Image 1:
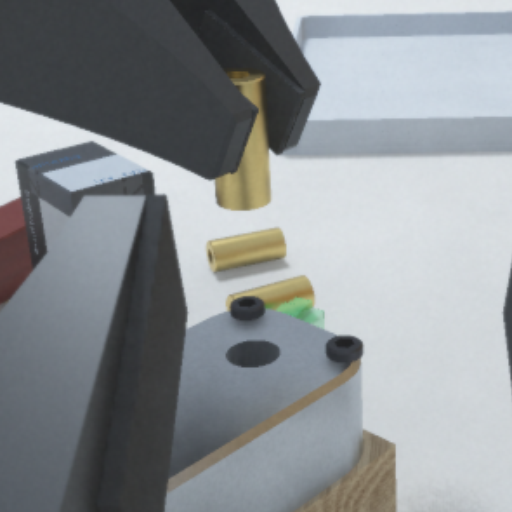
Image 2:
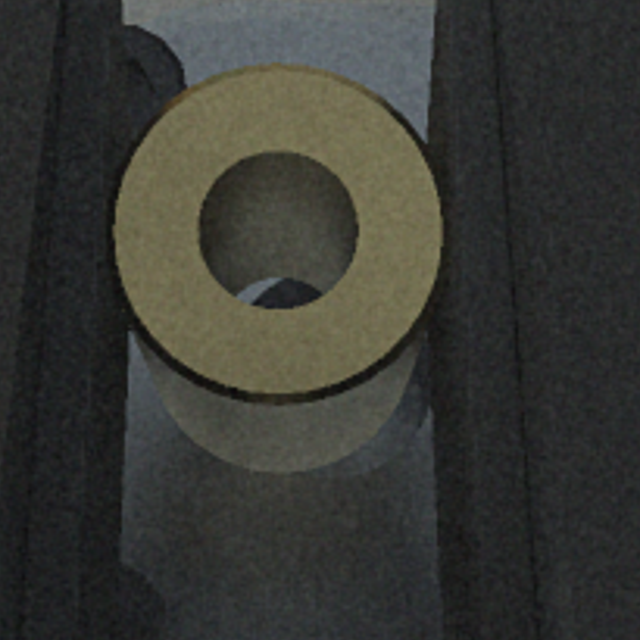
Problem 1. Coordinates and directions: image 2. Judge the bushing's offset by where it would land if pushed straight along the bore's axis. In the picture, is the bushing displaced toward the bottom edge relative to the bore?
Yes
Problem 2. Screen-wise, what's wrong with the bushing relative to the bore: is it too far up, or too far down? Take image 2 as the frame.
It's too far down on the screen.
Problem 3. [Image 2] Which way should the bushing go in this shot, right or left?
It should go right.
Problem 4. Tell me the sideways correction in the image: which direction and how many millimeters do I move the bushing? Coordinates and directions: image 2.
Right, 2.4 mm
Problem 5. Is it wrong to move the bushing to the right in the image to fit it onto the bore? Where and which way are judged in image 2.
No
